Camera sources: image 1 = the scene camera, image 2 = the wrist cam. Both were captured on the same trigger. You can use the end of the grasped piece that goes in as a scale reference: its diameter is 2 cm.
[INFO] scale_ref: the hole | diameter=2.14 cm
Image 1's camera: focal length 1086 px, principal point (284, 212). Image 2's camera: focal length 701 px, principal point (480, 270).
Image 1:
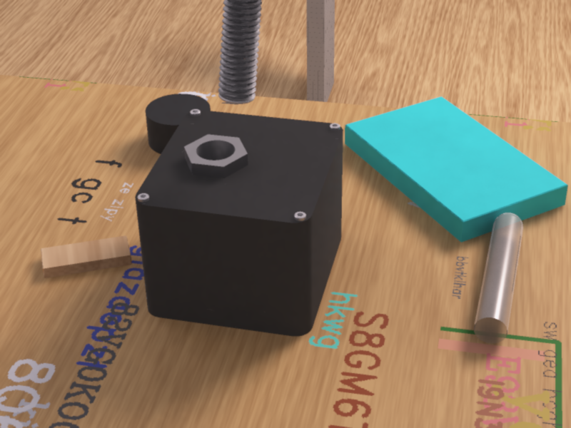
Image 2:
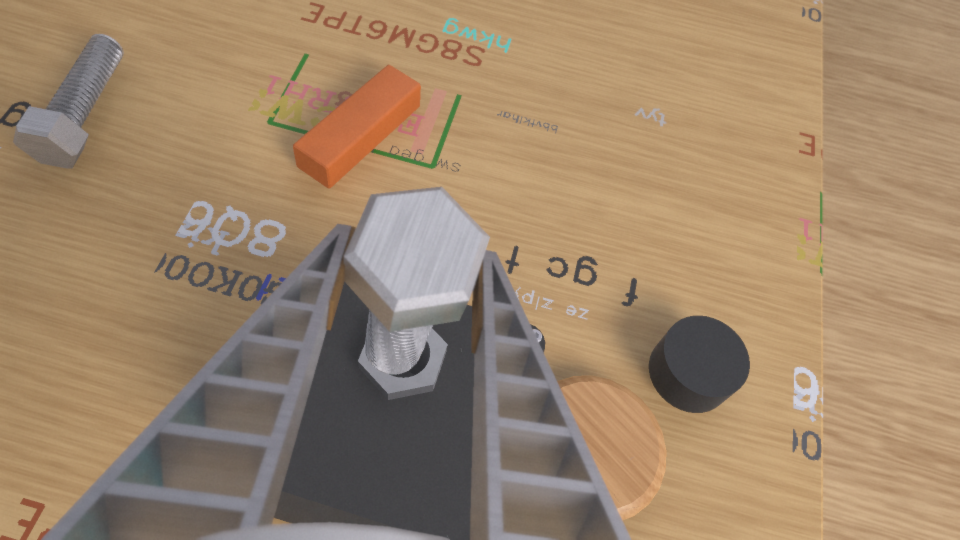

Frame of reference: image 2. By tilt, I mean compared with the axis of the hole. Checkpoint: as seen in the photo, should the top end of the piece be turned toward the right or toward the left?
left
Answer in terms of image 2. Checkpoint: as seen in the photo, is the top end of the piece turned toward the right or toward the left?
right
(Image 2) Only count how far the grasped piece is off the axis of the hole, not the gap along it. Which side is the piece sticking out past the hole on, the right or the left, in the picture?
left
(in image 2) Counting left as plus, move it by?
-4 mm
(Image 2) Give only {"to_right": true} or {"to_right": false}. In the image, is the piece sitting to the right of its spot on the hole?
{"to_right": false}
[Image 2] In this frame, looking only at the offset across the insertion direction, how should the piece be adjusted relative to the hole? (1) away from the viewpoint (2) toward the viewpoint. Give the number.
1
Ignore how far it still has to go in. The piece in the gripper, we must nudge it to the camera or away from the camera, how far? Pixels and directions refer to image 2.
Away from the camera, 13 mm.
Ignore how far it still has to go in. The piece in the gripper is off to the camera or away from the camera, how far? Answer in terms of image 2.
To the camera, 13 mm.
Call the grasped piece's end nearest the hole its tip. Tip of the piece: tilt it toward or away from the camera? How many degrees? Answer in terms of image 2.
Toward, 6°
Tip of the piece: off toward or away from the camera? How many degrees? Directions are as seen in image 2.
Away, 6°
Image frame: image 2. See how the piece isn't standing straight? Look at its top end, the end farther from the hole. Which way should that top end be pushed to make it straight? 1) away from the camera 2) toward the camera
1
